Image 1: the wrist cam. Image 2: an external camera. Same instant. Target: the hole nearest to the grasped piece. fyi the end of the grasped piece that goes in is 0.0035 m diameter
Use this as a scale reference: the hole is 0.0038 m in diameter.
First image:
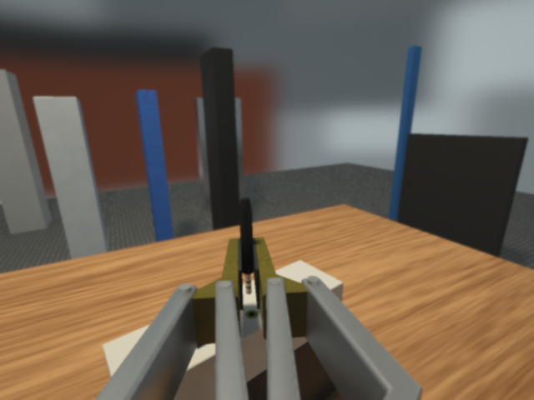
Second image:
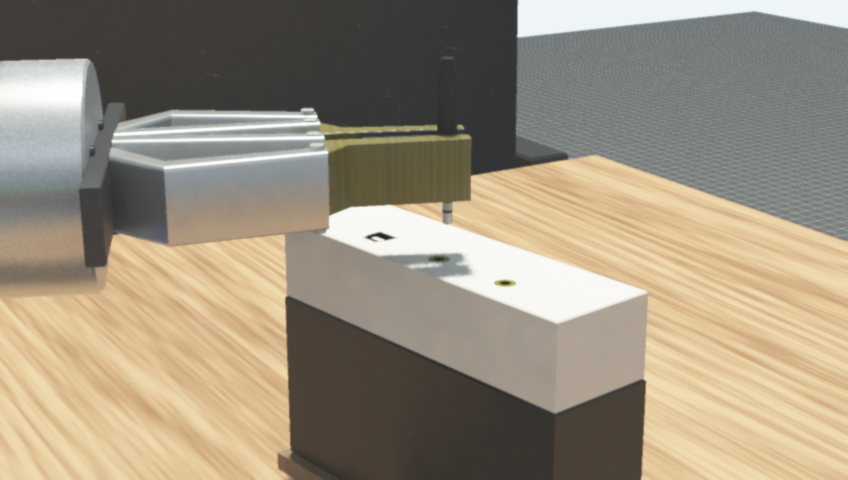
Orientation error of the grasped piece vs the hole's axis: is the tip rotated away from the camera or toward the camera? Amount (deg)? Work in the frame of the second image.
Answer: 0 degrees
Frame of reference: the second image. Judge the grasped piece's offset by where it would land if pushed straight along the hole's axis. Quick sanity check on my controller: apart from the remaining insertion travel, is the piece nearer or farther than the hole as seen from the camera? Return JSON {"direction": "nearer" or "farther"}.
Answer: {"direction": "farther"}
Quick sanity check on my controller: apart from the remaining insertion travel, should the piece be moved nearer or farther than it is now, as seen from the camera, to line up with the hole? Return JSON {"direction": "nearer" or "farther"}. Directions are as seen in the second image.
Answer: {"direction": "nearer"}
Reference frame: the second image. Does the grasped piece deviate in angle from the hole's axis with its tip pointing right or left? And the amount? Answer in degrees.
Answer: 0 degrees
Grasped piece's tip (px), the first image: (248, 293)
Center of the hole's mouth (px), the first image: (251, 314)
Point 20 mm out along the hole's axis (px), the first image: (250, 283)
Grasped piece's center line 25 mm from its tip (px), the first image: (247, 253)
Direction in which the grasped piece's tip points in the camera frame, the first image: [0.02, 0.96, 0.29]
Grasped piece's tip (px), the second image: (447, 223)
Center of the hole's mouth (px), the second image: (439, 259)
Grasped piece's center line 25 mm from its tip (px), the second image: (447, 151)
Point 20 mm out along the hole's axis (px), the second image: (439, 201)
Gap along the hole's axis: 12 mm
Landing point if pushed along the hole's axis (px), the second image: (447, 257)
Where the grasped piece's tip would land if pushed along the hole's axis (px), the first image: (249, 311)
